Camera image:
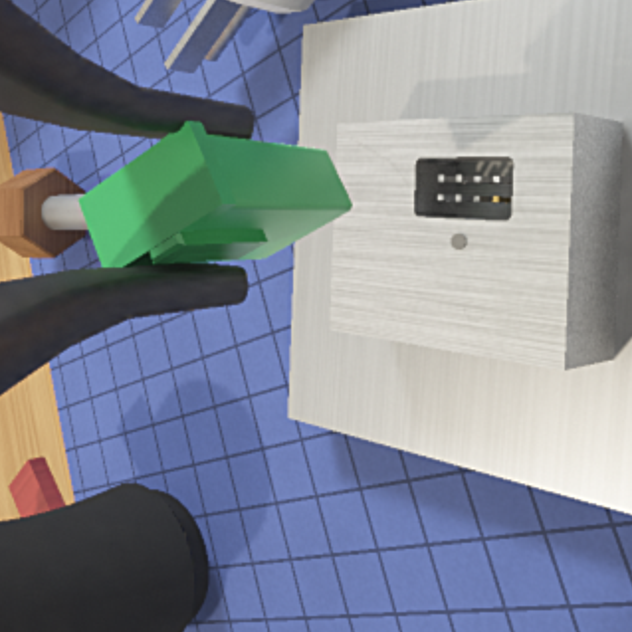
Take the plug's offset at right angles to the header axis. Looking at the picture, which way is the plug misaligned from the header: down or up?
Down
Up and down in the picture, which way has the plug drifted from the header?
Down
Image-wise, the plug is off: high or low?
Low
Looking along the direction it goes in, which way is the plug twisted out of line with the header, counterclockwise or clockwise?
It's twisted 30° counterclockwise out of line.
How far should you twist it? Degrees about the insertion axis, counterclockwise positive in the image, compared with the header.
-30
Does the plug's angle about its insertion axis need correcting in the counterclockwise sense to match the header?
No.
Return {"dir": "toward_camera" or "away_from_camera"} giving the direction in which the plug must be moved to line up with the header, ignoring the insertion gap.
{"dir": "toward_camera"}
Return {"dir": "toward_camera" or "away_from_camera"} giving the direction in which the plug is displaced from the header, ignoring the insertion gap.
{"dir": "away_from_camera"}
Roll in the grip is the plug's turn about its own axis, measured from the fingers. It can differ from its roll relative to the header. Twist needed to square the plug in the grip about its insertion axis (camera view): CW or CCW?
CW
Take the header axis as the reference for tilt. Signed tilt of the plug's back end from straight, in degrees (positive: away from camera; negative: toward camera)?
-10°
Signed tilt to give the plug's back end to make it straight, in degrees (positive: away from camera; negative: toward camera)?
+10°
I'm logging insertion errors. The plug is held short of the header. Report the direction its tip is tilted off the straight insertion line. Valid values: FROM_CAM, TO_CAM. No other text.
FROM_CAM
